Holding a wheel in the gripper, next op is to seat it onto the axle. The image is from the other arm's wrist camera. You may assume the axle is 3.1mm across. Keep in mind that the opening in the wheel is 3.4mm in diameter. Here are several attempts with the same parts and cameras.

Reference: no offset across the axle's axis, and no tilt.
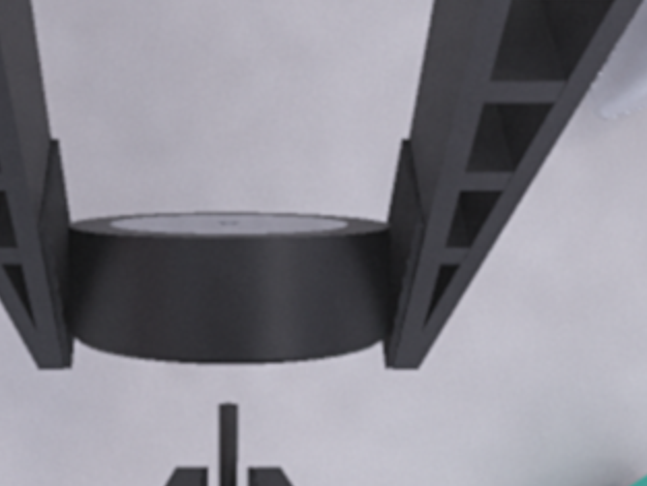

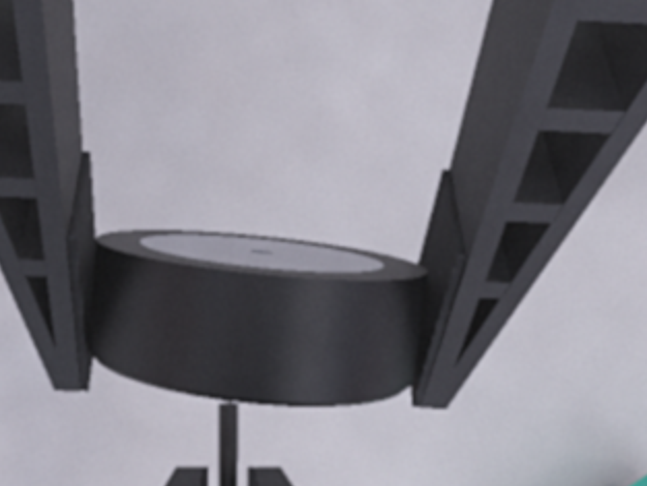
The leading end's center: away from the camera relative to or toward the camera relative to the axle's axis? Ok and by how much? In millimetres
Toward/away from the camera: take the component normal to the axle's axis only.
toward, 5 mm
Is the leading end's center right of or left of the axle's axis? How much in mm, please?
right, 3 mm

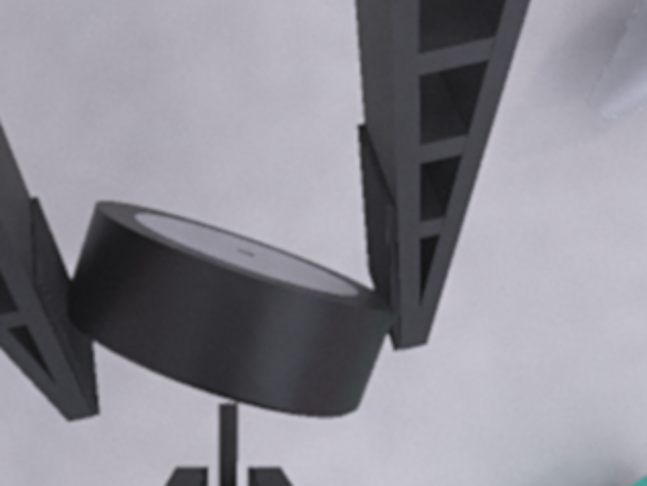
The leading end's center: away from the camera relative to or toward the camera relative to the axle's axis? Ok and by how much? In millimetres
away, 1 mm
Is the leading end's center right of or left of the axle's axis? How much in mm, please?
left, 3 mm

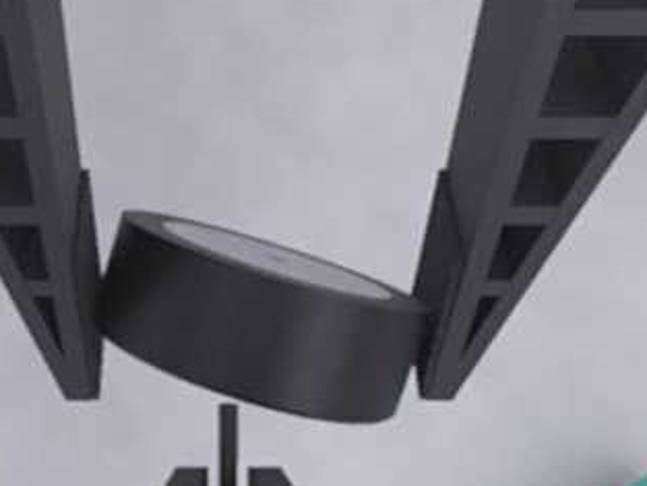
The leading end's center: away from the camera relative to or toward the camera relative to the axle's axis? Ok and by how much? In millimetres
toward, 2 mm
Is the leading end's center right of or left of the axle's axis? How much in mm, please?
right, 2 mm

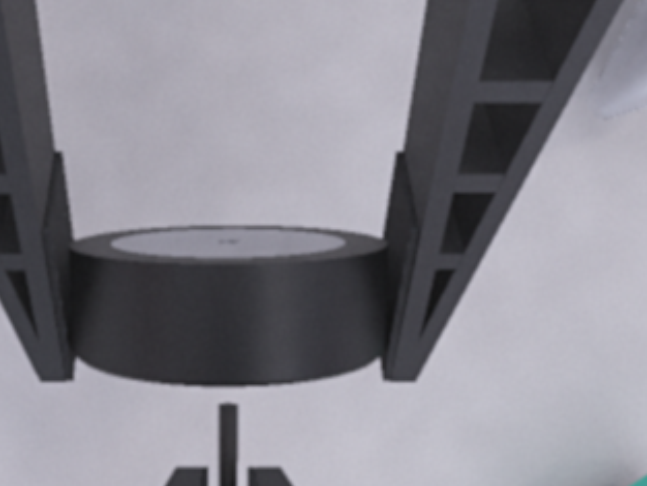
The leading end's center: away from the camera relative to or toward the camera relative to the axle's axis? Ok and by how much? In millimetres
away, 2 mm
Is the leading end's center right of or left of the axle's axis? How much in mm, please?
0 mm
